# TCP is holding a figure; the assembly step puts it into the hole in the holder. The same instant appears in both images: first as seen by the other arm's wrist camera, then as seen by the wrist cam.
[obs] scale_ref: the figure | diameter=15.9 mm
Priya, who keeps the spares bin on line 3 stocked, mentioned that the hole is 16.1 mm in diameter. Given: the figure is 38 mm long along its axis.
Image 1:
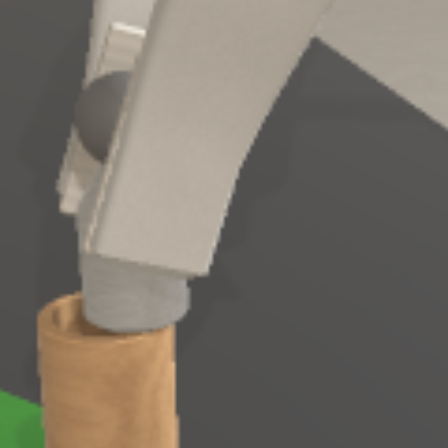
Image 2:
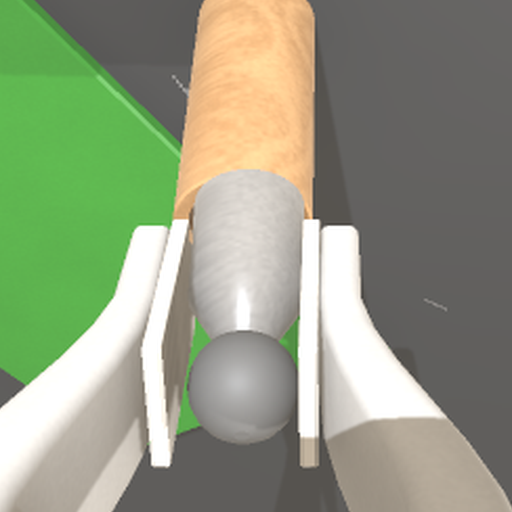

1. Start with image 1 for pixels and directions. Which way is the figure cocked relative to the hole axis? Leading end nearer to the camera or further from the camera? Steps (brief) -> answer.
Leading end at (136, 311)
30 mm back along its center line: (124, 126)
If it were straight, that would be at (128, 124)
The difference has a component of 1.7 px nearer to the camera
At about 2.05 px/mm, that's 1.7 / 2.05 = 0.8 mm
Its rear end leans asin(0.8 / 30) = 2° that way, so its leading end points further from the camera
Final answer: Further
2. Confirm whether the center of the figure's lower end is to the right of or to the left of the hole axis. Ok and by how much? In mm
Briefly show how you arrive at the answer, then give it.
Leading end at (136, 311), hole at (104, 314)
Gap along the axis ≈ 0.4 mm
Pushed straight in, it lands at (136, 313)
Its miss has a component of 32.0 px to the right
Scale that way ≈ 6.59 px/mm
Offset = 32.0 / 6.59 = 4.9 mm
Final answer: Right, 4.9 mm
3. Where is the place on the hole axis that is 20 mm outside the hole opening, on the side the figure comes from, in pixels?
(98, 191)
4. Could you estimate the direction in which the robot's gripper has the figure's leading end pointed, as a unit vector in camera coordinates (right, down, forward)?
[-0.01, 0.90, 0.43]
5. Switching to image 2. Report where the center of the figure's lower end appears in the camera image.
(249, 203)
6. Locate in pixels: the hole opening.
(242, 223)
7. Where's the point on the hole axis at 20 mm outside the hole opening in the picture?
(235, 332)
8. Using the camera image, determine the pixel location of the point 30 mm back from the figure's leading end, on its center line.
(243, 380)
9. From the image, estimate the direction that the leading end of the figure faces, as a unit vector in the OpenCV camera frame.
[-0.02, -0.72, 0.69]
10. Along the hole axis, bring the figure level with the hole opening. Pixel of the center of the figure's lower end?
(249, 201)
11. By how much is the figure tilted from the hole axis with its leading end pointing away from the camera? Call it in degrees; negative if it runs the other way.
-1
